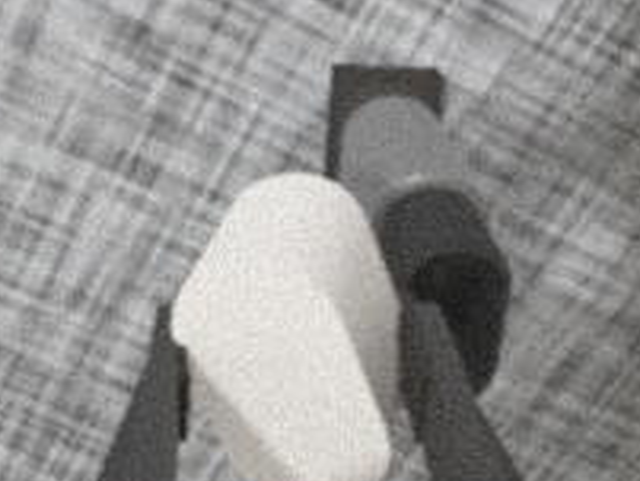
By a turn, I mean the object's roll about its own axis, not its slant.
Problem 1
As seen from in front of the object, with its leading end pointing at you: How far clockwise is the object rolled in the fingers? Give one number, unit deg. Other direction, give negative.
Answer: 23

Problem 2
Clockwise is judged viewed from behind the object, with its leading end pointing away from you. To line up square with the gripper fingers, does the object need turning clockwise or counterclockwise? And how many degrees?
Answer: clockwise, 23°

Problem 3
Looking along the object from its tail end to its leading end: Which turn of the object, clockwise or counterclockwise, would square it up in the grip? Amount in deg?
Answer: clockwise, 23°
